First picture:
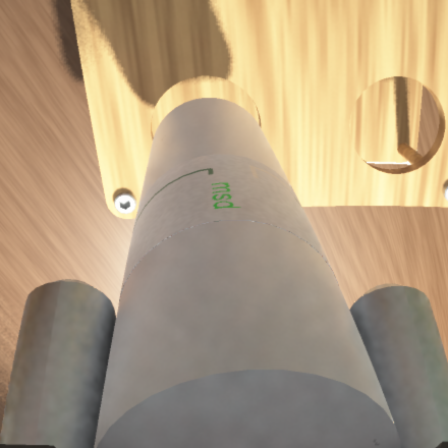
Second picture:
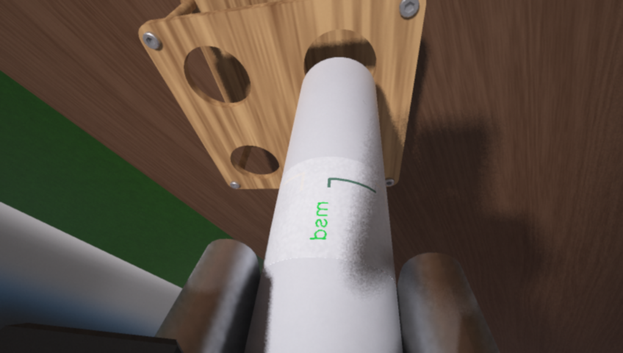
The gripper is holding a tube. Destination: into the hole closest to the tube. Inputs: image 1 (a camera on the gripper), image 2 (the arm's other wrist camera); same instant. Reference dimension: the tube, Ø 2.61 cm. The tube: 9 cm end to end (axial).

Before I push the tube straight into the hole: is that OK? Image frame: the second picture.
Yes. It's lined up and straight, so guide it straight in.
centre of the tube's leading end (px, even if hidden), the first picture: x=209, y=150
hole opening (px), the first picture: x=206, y=128
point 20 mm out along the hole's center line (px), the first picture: x=209, y=149
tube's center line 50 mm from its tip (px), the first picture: x=222, y=250
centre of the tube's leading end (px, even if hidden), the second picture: x=337, y=92
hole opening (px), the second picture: x=339, y=68
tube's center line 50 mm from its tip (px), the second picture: x=331, y=209
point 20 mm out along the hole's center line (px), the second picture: x=337, y=96
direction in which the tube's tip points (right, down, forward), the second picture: [0.10, -0.77, 0.63]
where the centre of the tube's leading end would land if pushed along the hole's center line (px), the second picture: x=339, y=66
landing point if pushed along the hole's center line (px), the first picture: x=206, y=131
